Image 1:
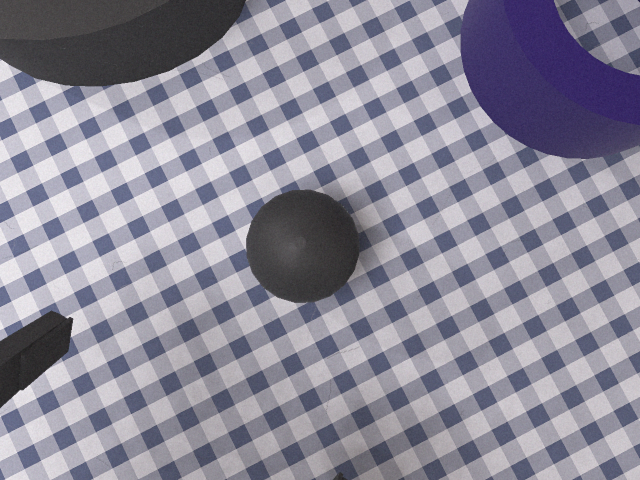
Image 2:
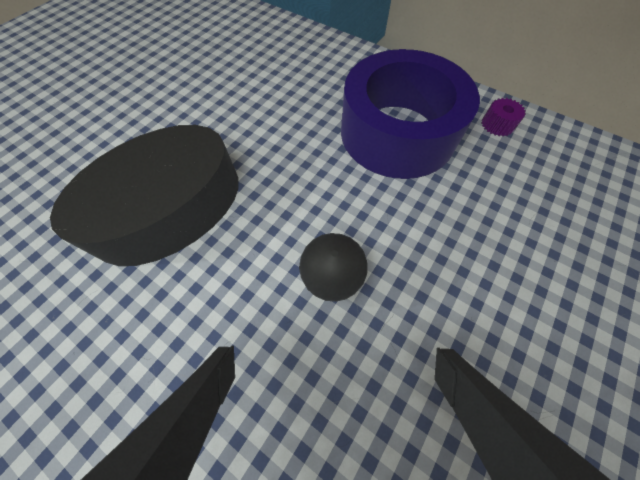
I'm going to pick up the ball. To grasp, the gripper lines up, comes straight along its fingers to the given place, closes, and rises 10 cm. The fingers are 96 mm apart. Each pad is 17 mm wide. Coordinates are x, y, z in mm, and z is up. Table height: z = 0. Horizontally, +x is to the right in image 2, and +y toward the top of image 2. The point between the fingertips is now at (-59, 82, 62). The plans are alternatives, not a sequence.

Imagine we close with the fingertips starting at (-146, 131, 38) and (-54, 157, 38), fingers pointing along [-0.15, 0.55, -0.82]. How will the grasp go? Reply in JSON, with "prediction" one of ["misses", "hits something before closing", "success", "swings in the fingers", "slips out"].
{"prediction": "hits something before closing"}

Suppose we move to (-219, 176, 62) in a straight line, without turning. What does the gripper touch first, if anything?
Nothing

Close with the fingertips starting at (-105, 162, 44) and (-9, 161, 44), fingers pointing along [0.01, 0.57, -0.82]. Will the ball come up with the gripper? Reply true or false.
false

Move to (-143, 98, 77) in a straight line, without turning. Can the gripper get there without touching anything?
Yes

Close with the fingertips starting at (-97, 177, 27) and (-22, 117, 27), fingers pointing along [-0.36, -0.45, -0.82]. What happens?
It's held firmly, and lifts cleanly.

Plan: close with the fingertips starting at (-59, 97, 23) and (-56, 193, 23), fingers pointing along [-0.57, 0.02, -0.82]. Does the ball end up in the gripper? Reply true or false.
true

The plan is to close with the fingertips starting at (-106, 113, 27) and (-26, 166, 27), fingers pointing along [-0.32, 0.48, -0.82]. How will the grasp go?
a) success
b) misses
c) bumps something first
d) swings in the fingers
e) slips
a

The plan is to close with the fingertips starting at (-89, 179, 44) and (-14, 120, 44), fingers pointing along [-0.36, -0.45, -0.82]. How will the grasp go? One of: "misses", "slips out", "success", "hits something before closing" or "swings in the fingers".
slips out

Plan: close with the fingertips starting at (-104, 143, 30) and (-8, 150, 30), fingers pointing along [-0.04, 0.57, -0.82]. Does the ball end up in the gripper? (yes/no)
yes
